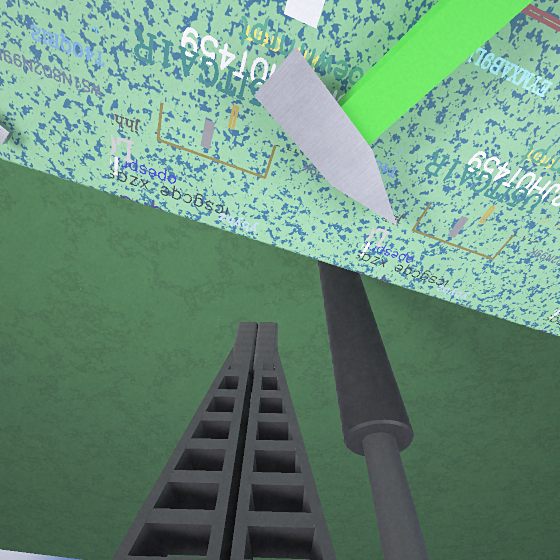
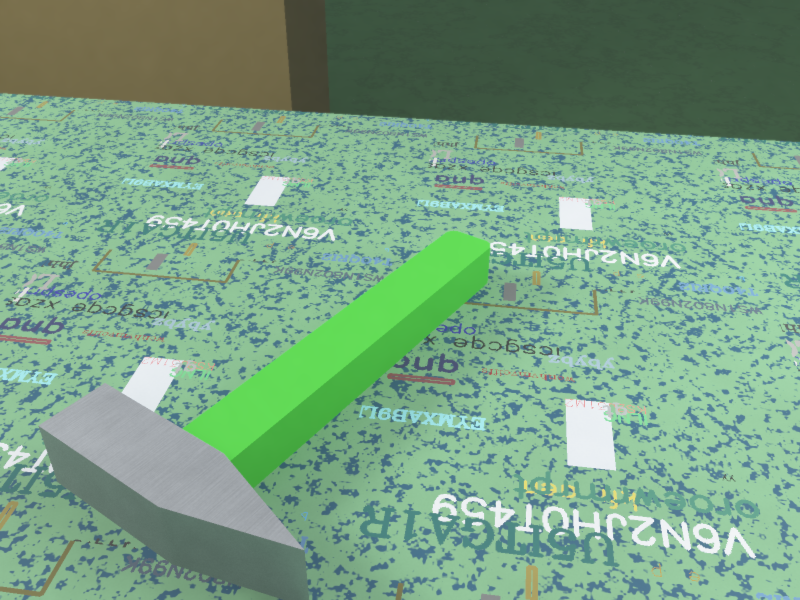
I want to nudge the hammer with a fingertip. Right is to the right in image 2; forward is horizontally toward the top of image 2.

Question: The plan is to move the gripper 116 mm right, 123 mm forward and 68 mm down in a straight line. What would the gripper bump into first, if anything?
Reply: Nothing
